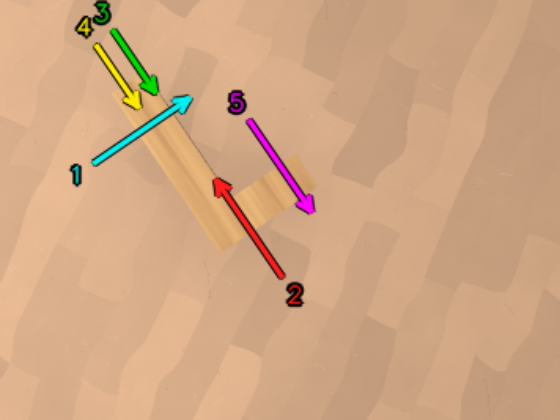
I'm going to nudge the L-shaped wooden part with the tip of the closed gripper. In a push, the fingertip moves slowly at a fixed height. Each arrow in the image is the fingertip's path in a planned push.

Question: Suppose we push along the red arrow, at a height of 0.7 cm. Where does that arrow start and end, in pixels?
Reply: From (281, 276) to (216, 181)

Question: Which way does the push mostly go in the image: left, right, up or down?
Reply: up

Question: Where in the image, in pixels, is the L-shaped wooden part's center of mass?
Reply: (210, 172)

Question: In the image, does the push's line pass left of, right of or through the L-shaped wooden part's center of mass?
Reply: Through it

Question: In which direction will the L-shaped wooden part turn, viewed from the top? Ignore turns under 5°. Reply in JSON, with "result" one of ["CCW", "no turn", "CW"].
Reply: {"result": "no turn"}
